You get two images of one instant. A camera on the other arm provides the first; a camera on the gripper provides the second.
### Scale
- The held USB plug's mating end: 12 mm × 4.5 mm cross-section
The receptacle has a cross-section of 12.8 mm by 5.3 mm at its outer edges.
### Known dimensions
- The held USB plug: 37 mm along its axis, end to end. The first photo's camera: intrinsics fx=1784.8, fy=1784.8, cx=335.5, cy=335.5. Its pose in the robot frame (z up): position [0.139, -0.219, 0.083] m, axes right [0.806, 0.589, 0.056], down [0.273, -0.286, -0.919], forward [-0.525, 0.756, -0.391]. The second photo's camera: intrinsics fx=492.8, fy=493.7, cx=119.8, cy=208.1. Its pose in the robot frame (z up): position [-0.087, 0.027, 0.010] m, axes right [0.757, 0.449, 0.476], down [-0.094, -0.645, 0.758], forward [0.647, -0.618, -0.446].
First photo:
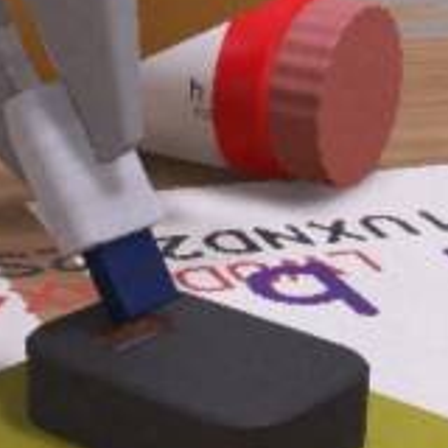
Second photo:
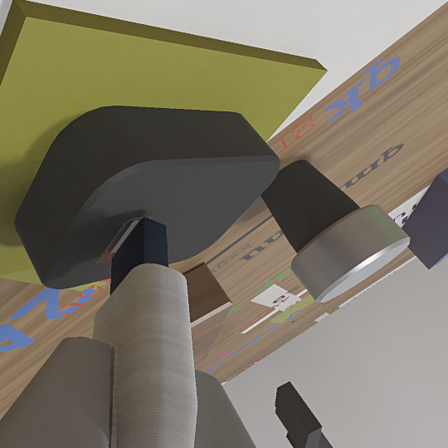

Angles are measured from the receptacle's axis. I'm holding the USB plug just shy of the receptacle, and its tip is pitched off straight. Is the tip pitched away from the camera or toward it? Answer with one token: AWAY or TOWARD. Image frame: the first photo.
TOWARD

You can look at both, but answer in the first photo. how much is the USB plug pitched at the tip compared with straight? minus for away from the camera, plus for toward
+24°

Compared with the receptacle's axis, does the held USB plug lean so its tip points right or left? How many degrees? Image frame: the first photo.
25 degrees right

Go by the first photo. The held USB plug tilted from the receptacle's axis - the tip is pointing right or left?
Right

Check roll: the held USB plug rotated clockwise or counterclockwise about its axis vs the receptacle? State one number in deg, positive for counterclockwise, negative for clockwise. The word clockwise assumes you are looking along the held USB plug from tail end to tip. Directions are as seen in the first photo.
0

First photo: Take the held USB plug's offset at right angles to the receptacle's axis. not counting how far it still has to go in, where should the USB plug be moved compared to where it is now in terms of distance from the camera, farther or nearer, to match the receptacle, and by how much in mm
nearer, 2.7 mm

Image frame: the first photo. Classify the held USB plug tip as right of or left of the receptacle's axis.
Right

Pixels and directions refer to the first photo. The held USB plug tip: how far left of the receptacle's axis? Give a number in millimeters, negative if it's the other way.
-2.1
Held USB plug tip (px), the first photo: (147, 311)
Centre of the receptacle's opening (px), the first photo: (133, 334)
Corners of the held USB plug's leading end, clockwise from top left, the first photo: (111, 326), (130, 318), (182, 296), (163, 305)
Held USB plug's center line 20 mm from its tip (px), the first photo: (94, 192)
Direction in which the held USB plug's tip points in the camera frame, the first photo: [0.40, 0.91, 0.04]
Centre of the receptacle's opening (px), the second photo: (122, 241)
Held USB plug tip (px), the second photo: (138, 241)
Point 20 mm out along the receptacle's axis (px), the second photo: (181, 338)
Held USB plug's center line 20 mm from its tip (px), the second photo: (138, 344)
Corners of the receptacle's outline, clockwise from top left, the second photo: (127, 220), (150, 217), (117, 259), (96, 264)
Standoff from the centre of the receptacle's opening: 2.7 mm
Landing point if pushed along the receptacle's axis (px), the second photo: (130, 229)
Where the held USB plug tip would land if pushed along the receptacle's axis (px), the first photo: (147, 327)
